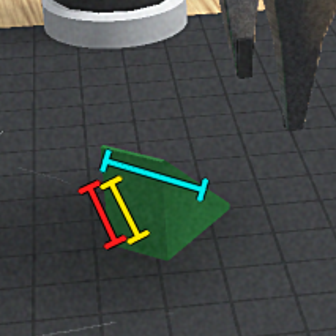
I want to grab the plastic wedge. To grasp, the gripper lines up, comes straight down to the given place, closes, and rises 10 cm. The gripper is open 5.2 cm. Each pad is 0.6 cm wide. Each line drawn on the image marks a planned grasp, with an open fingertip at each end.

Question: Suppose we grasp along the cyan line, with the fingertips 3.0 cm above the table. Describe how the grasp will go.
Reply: It's held firmly, and lifts cleanly.
